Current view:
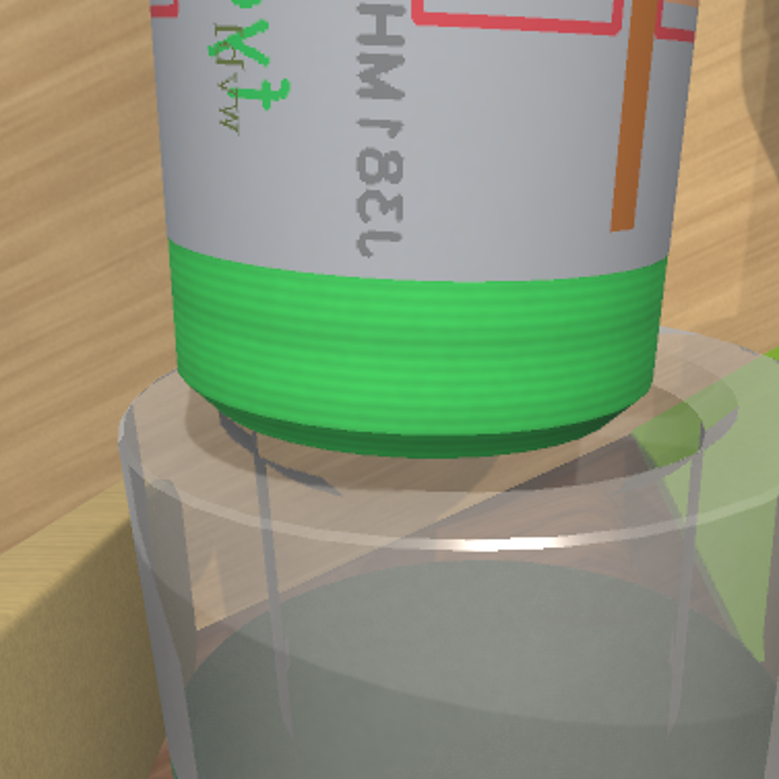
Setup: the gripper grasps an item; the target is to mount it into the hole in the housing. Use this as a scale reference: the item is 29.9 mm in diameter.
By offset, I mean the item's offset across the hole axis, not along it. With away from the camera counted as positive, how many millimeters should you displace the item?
4.6 mm
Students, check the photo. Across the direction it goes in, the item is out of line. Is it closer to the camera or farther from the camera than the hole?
Closer
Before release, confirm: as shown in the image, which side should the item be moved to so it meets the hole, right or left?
Right
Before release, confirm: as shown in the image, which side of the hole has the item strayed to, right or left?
Left
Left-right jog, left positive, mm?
-4.1 mm
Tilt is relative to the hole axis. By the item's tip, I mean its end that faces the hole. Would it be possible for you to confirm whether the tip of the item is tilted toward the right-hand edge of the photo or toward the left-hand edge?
It is tilted toward the left-hand edge.
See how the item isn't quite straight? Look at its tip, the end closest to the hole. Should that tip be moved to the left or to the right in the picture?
Right
